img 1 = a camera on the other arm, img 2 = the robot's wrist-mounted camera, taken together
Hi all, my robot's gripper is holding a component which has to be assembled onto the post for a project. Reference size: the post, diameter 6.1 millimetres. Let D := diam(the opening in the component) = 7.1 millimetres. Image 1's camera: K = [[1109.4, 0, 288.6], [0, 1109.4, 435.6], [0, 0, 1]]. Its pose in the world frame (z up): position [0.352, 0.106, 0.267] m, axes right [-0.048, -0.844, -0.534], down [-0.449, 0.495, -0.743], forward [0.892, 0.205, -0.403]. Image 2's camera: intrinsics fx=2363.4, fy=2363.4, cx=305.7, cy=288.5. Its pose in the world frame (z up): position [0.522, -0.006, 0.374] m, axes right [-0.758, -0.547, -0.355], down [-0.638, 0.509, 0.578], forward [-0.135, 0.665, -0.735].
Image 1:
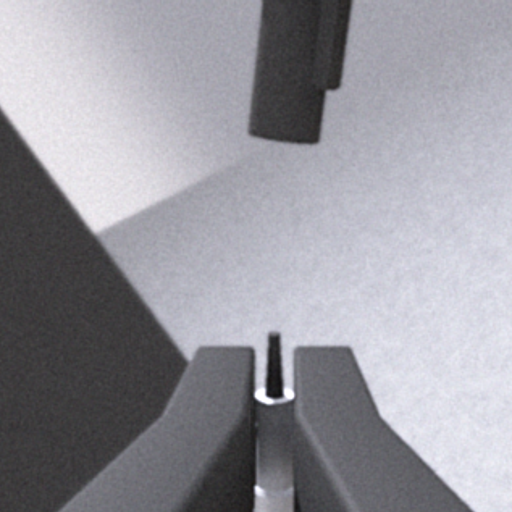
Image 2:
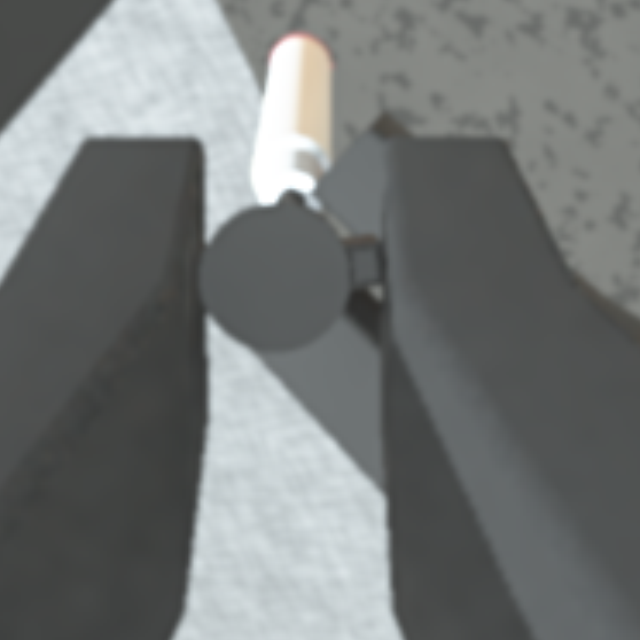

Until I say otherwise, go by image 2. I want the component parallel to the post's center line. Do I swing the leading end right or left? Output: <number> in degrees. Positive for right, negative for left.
0.0

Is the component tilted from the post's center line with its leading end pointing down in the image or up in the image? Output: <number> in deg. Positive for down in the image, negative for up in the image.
10.1

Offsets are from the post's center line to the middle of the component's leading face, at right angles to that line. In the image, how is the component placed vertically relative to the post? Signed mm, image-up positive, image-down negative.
+1.9 mm
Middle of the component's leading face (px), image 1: (283, 139)
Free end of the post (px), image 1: (274, 333)
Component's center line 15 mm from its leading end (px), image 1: (298, 18)
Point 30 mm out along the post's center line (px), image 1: (272, 115)
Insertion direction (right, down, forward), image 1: [0.00, 0.89, 0.45]
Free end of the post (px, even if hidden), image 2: (289, 221)
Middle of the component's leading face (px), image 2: (283, 261)
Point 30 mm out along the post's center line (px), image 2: (283, 294)
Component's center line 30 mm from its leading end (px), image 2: (276, 274)
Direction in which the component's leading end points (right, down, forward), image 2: [0.01, -0.04, 1.00]
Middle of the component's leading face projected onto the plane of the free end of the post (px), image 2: (288, 200)
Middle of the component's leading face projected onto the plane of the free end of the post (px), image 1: (283, 329)

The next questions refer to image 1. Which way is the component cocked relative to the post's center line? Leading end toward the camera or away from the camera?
Toward

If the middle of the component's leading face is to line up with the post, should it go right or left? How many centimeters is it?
Left, 0.13 cm

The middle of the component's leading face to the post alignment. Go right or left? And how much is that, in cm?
Left, 0.13 cm
